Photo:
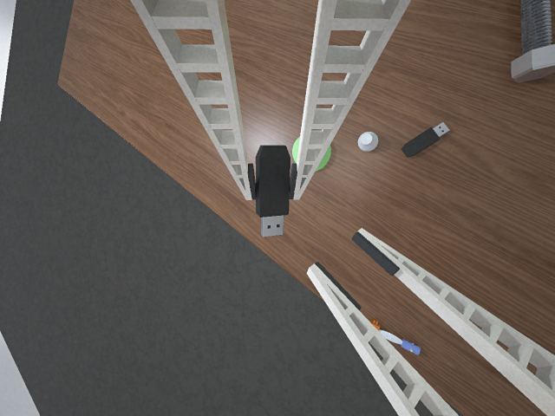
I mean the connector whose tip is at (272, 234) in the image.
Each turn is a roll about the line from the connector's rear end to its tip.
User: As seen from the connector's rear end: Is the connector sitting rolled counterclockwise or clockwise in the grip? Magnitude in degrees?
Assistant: counterclockwise, 18°
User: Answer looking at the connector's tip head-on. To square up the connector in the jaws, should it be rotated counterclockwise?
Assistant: yes
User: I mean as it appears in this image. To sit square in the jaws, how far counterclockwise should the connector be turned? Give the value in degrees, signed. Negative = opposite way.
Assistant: -18
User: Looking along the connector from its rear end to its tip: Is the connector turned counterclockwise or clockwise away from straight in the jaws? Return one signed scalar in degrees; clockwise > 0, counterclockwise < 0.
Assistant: -18
